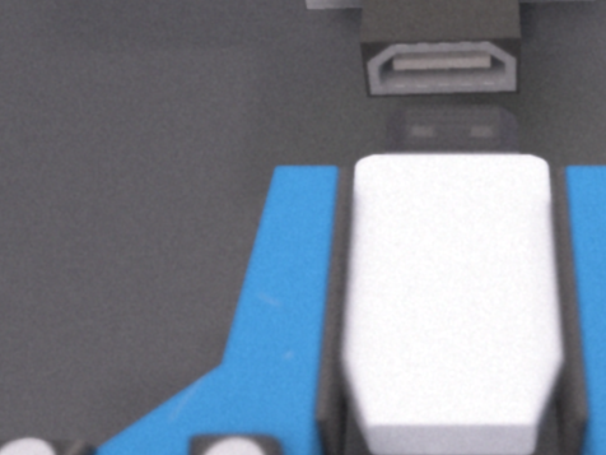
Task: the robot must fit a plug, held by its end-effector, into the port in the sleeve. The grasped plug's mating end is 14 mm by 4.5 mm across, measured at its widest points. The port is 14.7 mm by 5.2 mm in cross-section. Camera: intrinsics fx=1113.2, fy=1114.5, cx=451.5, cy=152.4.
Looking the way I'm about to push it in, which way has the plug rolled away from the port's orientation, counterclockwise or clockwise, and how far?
Clockwise, 2.2°.

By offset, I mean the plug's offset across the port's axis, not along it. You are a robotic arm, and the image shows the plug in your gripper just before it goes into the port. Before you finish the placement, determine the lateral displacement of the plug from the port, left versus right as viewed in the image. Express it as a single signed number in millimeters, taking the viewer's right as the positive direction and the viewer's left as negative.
+1.2 mm

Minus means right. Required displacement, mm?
1.2 mm

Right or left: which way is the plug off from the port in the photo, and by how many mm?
Right, 1.2 mm

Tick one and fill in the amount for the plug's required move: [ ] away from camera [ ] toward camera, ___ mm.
Away from camera, 2.1 mm

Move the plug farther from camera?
Yes
